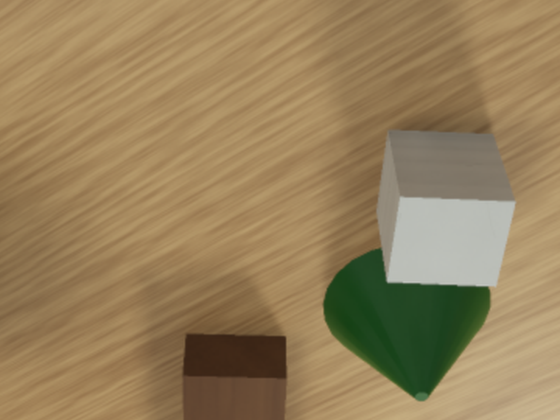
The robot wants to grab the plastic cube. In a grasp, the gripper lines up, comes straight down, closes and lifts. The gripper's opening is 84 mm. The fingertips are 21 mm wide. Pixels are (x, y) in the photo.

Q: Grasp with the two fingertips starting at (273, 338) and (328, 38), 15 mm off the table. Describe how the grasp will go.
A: The fingers miss it, and close on air.
